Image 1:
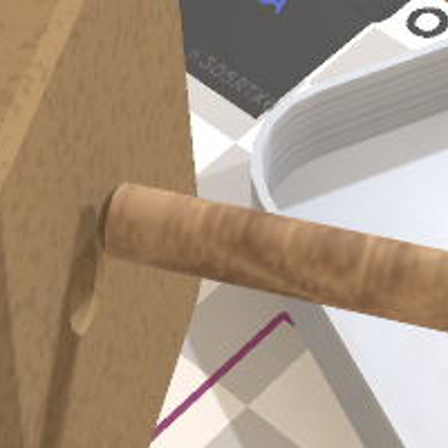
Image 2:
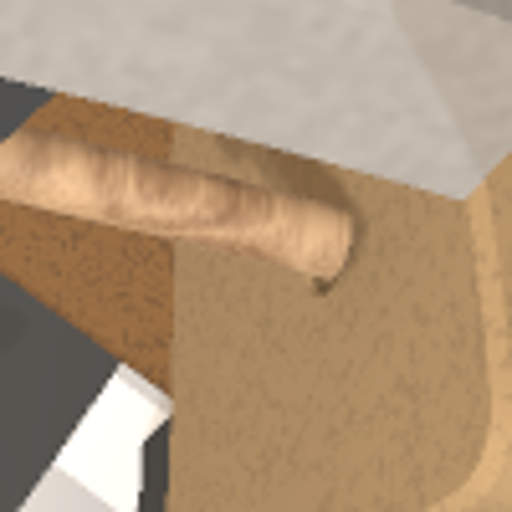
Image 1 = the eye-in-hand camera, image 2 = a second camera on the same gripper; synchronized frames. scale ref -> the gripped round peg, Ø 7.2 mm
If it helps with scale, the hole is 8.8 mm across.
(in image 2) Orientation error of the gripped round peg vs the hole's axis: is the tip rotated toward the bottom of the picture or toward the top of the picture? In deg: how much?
2° down
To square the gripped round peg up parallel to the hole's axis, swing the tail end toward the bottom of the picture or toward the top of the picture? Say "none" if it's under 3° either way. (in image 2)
none
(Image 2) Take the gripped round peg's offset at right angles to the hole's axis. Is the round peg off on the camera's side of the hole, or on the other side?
the camera's side
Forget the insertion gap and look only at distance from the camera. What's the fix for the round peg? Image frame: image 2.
Move it away from the camera.
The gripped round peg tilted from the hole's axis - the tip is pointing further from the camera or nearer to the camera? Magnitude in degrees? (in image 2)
1° nearer
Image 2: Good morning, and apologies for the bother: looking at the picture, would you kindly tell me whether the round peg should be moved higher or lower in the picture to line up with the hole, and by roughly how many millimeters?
Lower, by 0.9 mm
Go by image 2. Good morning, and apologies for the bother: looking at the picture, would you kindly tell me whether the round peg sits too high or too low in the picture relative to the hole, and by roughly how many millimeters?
Too high, by 0.9 mm
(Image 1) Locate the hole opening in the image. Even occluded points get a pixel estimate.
(87, 285)
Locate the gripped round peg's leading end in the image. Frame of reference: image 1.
(107, 217)
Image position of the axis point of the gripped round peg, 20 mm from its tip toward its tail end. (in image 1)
(315, 263)
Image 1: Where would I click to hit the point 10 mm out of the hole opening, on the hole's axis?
(188, 305)
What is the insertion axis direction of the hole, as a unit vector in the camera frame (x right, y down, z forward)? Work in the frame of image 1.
[-0.97, -0.20, 0.11]
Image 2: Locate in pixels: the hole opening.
(326, 250)
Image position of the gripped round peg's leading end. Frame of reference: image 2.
(343, 245)
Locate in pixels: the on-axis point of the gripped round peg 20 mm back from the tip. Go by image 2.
(164, 199)
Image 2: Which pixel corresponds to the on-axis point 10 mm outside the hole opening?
(243, 232)
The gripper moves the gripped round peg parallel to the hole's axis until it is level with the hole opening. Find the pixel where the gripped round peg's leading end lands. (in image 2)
(357, 249)
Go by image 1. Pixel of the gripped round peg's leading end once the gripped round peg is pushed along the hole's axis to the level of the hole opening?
(89, 214)
